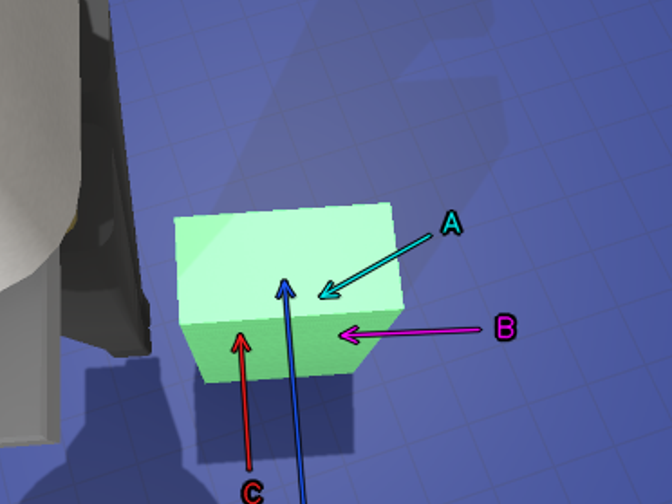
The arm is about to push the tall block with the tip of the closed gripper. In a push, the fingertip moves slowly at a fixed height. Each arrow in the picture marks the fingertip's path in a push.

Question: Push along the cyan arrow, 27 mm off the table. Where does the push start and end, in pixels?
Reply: From (429, 235) to (321, 296)

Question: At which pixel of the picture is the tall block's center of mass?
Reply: (280, 310)

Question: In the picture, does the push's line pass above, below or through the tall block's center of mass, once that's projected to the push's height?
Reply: Through it

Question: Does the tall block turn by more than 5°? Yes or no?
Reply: No
